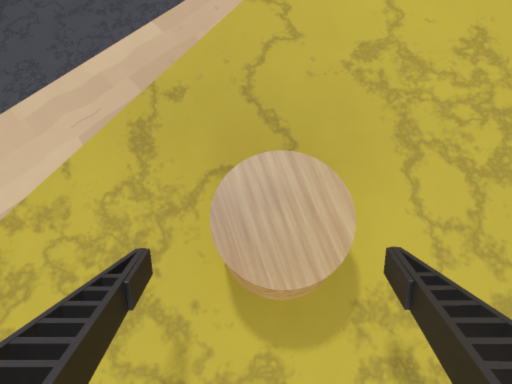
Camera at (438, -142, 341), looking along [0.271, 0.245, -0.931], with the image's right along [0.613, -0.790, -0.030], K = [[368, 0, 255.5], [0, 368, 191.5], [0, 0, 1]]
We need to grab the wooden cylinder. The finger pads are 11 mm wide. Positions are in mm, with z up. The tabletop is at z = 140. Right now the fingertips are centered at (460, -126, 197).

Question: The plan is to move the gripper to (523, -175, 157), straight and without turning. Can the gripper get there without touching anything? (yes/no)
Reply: no

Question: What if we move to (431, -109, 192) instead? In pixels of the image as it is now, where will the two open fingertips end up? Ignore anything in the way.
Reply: (74, 294) and (304, 294)

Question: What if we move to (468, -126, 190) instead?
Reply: (170, 247) and (390, 246)

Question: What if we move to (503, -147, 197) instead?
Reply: (260, 210) and (485, 208)
